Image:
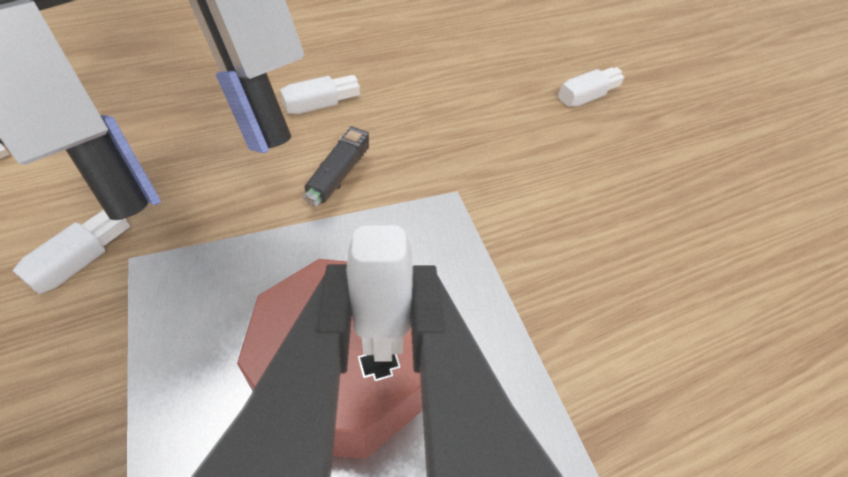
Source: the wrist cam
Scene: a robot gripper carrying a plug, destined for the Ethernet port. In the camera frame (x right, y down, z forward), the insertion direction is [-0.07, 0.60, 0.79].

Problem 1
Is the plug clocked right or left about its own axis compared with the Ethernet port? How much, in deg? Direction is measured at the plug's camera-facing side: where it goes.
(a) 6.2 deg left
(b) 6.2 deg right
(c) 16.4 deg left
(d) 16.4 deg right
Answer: c
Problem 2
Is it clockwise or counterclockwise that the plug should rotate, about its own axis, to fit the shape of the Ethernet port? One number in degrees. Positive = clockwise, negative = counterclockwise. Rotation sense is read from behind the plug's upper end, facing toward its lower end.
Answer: -16.4
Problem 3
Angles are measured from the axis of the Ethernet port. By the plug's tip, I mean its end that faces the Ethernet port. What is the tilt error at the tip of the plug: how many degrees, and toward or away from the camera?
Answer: 5.4° toward the camera
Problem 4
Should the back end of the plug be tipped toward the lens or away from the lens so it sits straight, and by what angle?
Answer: Toward the lens, 5.4°
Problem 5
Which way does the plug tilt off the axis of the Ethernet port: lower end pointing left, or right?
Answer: right
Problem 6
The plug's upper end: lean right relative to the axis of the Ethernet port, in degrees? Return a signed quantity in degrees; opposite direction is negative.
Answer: -1.8
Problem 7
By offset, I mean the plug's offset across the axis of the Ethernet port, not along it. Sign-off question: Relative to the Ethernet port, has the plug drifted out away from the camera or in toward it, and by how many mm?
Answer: In toward the camera, 5.9 mm
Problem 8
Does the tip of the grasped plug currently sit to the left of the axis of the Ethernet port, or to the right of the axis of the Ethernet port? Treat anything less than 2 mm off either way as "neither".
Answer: neither
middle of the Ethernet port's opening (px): (379, 361)
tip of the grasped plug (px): (383, 345)
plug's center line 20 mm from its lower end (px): (381, 306)
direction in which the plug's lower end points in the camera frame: [-0.04, 0.68, 0.74]
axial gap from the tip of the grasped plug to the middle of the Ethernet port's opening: 25.9 mm
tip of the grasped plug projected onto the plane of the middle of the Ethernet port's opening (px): (382, 378)
